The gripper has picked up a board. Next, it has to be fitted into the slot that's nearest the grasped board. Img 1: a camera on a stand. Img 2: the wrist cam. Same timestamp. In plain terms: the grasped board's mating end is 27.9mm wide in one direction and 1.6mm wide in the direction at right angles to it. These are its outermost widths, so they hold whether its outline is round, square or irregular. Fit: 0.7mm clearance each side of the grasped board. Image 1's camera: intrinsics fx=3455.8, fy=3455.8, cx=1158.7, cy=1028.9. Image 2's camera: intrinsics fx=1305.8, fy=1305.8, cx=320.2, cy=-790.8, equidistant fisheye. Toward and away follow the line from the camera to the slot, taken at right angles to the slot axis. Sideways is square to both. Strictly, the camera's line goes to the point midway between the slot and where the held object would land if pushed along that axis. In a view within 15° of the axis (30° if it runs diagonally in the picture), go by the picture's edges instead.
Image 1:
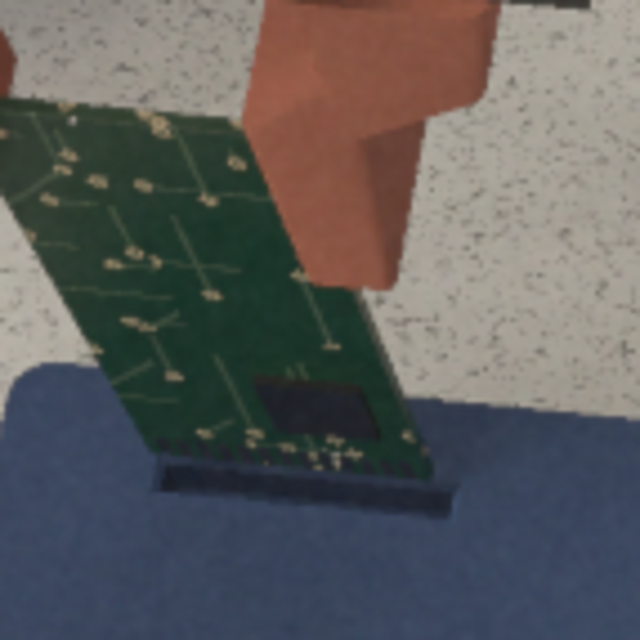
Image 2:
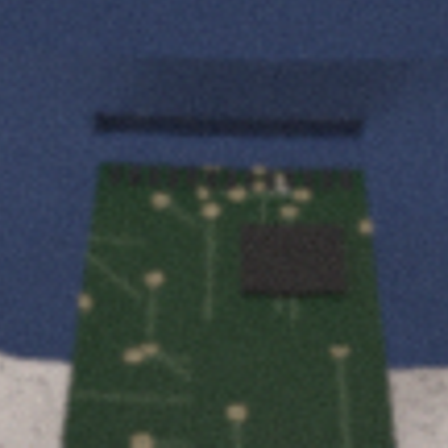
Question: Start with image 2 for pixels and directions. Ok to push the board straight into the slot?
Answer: Yes. It's lined up and straight, so guide it straight in.
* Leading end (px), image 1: (292, 460)
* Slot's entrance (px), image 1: (305, 488)
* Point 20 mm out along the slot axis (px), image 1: (259, 395)
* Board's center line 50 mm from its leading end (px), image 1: (161, 196)
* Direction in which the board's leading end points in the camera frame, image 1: [-0.02, 0.29, 0.96]
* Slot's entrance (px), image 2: (230, 132)
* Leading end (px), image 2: (231, 170)
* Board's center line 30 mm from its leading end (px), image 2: (229, 379)
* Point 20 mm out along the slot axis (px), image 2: (228, 257)
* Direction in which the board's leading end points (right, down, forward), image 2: [-0.05, -0.03, 1.00]
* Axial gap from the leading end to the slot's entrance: 6.5 mm
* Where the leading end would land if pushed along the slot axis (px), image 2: (232, 132)
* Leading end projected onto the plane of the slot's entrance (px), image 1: (307, 489)
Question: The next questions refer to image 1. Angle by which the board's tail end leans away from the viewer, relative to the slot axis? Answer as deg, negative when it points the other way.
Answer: 0
